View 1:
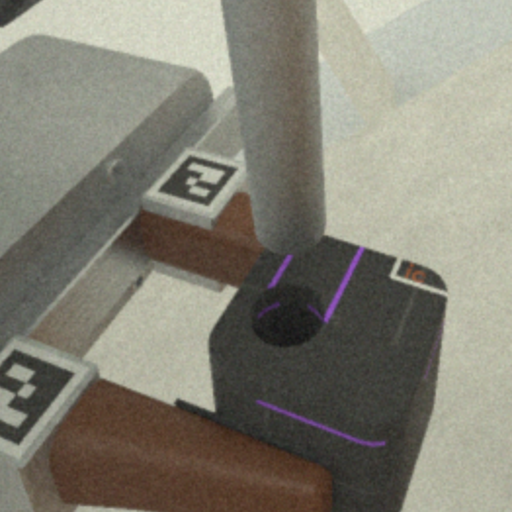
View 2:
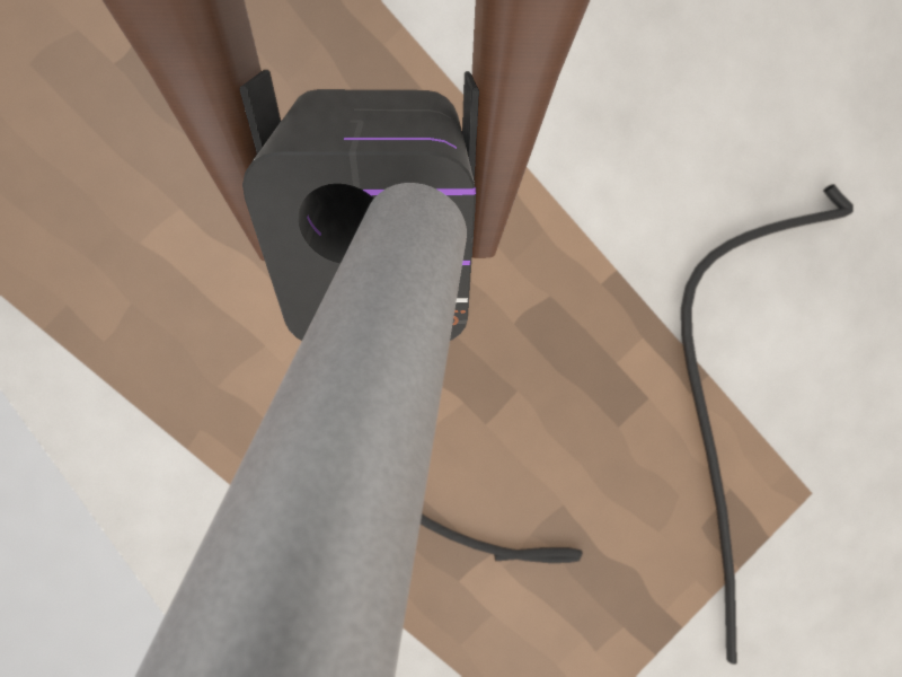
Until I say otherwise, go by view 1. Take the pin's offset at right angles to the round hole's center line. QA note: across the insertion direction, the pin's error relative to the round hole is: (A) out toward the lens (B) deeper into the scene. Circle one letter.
B

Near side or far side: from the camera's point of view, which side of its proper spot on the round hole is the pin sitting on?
Far side

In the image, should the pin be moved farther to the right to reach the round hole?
No

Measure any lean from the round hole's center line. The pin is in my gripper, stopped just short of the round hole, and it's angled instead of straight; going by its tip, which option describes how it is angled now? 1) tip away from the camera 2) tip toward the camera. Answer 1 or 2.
1

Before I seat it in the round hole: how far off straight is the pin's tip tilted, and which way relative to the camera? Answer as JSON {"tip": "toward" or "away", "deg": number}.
{"tip": "away", "deg": 10}

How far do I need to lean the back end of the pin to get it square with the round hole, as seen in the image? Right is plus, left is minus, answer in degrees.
2°

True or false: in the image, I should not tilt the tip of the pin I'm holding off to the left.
False
